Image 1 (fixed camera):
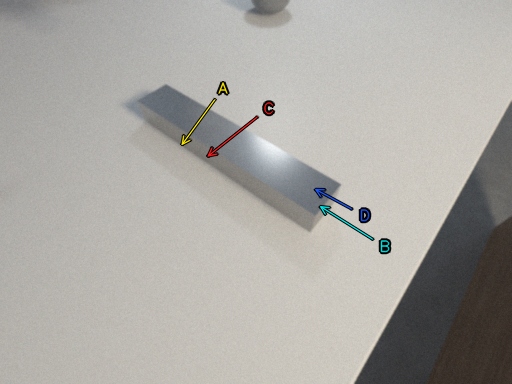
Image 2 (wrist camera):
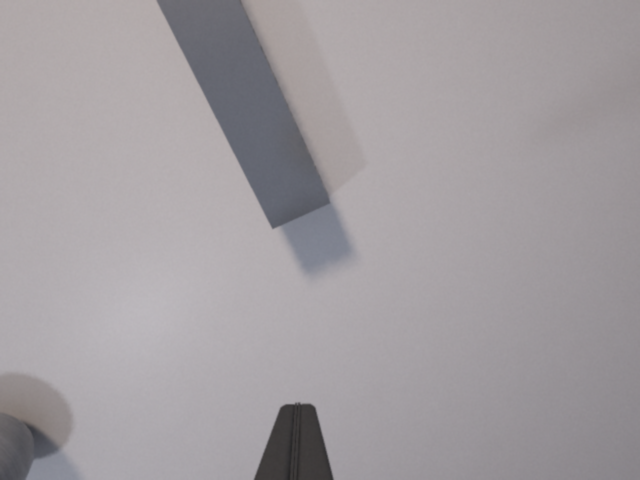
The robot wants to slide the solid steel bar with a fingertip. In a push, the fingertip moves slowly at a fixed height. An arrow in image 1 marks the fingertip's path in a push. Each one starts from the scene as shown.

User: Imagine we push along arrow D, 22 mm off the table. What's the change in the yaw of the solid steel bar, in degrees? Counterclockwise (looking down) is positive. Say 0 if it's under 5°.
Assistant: 0

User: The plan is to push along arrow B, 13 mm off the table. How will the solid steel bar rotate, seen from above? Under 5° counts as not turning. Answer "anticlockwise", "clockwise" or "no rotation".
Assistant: no rotation
